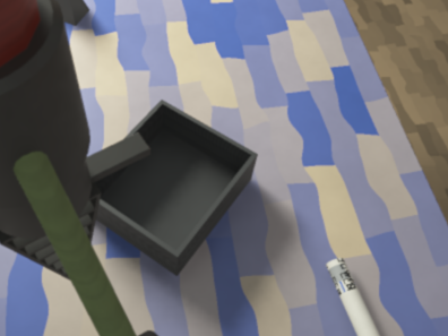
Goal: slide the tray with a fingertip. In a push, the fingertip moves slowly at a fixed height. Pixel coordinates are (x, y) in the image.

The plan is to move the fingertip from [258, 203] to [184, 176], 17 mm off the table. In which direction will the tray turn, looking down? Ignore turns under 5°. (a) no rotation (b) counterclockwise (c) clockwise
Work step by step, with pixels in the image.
In the image, it goes mostly left.
The center of mass is at [169, 186].
The push's line passes above the center of mass.
Pushing left, above the center of mass, turns it counterclockwise.
Answer: b
